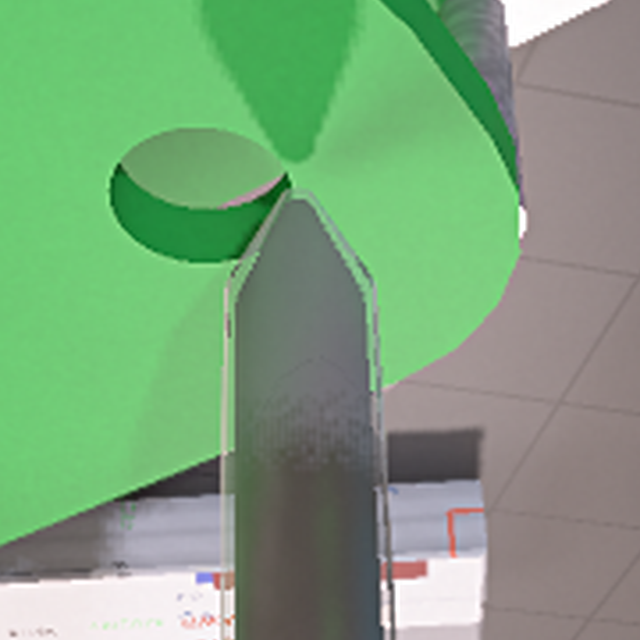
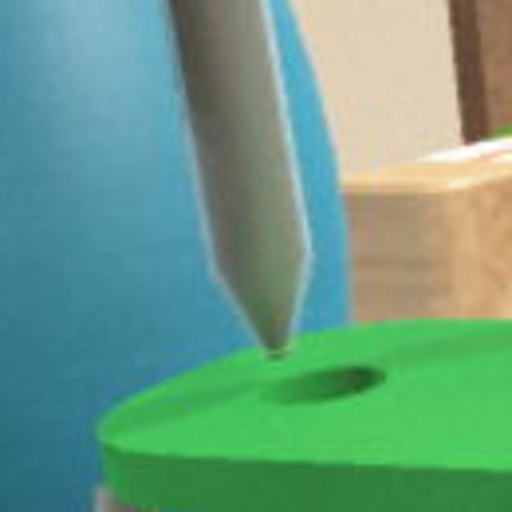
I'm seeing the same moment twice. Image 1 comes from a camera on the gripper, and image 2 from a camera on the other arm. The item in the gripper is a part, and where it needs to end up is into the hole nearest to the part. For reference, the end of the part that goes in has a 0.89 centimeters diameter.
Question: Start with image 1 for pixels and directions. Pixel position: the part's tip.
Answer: (297, 200)

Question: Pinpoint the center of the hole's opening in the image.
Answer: (201, 197)

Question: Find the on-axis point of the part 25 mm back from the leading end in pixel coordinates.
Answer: (306, 533)

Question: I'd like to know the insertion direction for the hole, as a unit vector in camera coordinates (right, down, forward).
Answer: [0.01, -0.80, 0.60]

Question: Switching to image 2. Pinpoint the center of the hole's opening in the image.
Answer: (322, 385)

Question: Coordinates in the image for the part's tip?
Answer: (278, 356)

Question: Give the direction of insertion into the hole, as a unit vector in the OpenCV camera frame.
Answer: [0.13, 0.95, 0.29]

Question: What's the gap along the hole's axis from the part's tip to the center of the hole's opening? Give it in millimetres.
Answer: 2.0 mm

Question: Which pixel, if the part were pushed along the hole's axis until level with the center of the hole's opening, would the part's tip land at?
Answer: (281, 377)

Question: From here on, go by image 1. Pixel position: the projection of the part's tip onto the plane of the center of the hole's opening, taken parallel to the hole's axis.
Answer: (298, 178)

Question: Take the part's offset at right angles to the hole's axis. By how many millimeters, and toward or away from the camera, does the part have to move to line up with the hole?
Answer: 1.9 mm away from the camera.

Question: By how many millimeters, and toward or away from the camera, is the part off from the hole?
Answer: 1.9 mm toward the camera.

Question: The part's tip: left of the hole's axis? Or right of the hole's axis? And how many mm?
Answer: Right, 5.9 mm

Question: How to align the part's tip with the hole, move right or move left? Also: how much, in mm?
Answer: Left, 5.9 mm
